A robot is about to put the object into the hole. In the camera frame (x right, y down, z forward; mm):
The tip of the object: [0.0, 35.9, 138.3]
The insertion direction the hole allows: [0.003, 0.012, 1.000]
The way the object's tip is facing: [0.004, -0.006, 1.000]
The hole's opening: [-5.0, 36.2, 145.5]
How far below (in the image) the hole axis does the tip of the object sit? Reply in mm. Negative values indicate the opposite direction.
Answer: 0
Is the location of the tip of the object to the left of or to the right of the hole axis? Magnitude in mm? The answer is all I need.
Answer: right, 5 mm
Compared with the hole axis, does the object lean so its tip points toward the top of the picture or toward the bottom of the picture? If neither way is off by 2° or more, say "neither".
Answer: neither
